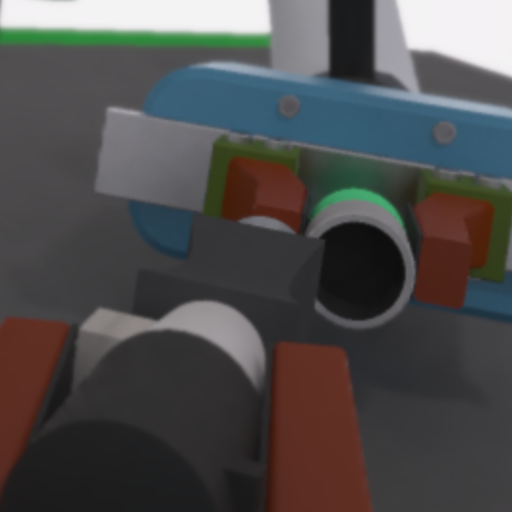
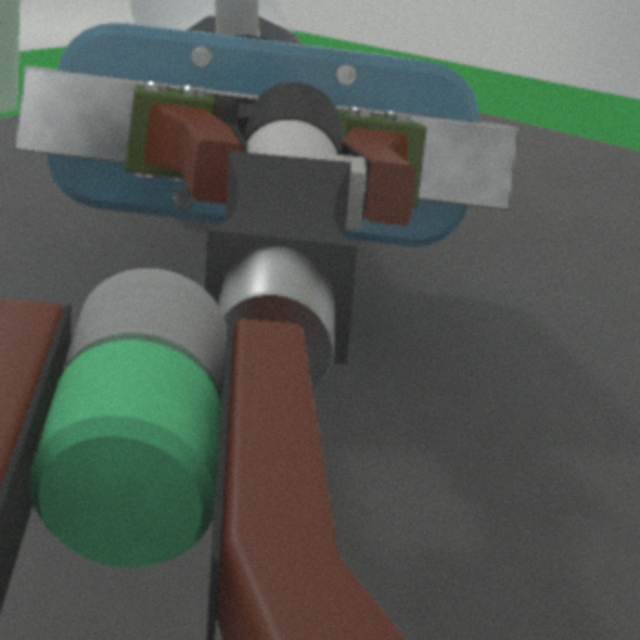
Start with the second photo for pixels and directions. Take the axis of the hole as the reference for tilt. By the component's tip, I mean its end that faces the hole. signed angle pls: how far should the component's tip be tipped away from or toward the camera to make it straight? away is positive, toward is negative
+4.1°
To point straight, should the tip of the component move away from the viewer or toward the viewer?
away
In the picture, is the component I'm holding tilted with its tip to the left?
Yes
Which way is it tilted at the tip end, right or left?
left
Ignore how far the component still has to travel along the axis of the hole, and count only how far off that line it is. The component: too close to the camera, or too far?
Too far
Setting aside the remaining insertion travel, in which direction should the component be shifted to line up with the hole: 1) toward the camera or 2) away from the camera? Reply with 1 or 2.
1
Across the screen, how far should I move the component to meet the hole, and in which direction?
14.1 mm to the left
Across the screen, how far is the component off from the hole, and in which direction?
14.1 mm to the right
